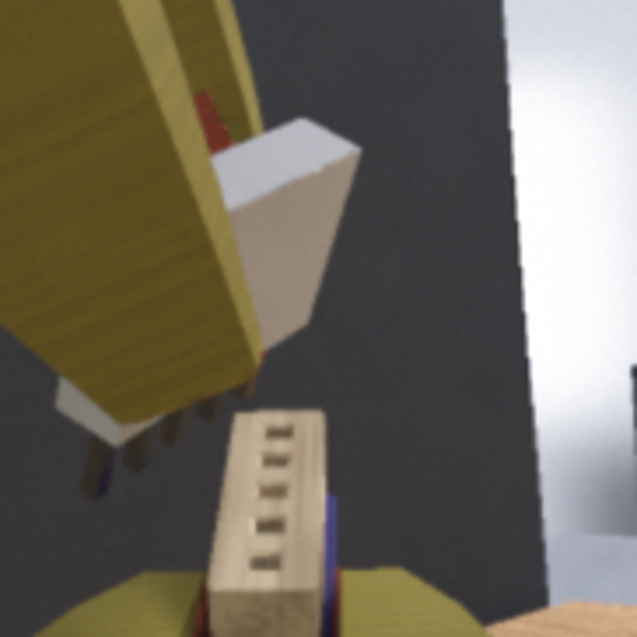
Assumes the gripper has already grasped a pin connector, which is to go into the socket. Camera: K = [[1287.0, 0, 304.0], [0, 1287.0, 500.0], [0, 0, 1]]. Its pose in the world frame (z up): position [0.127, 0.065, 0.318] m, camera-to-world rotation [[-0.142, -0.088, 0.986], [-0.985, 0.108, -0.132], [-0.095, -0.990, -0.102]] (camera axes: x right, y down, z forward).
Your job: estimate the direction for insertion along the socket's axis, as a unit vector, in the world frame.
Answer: [0.41, 0.00, -0.91]

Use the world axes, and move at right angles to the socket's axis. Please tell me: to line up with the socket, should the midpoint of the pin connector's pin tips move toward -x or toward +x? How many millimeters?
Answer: 12.6 mm -x

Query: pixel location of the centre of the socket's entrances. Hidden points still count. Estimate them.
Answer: (271, 490)

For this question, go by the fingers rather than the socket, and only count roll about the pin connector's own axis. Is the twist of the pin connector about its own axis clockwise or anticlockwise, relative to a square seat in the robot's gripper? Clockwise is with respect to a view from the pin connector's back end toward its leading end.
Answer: Clockwise

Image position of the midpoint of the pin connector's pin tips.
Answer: (172, 439)

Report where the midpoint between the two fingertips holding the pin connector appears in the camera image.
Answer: (217, 315)

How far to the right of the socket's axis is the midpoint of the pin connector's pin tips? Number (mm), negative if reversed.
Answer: -12.1

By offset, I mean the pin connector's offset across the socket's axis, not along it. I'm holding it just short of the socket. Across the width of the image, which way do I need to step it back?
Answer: To the right.

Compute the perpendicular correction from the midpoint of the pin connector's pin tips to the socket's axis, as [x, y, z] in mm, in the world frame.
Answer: [-12.6, -11.0, -5.7]

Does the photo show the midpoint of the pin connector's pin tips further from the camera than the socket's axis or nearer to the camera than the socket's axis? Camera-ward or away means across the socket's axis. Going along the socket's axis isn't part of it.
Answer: Further

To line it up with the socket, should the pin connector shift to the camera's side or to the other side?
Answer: the camera's side

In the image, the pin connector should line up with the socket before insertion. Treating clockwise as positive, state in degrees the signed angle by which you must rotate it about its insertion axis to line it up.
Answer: -30°

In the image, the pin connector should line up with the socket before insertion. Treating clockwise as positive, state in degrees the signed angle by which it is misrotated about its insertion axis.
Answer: +30°

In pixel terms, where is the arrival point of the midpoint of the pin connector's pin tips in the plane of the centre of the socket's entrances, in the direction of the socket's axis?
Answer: (173, 448)

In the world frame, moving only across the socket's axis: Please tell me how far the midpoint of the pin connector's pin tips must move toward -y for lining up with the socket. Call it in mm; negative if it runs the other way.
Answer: 11.0

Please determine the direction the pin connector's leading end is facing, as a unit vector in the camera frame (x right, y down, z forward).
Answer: [-0.25, 0.74, 0.63]

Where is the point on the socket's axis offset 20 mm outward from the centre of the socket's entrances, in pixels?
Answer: (264, 339)

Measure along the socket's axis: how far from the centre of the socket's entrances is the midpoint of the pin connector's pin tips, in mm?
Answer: 1.4 mm

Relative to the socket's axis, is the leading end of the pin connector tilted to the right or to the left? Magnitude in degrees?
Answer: 15° left

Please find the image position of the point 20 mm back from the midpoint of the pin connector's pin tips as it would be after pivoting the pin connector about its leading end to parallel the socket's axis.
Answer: (159, 295)

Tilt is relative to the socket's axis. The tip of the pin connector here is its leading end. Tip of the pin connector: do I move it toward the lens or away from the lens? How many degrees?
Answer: Toward the lens, 12°

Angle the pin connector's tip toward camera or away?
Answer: toward

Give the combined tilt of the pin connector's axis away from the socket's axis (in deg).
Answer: 19
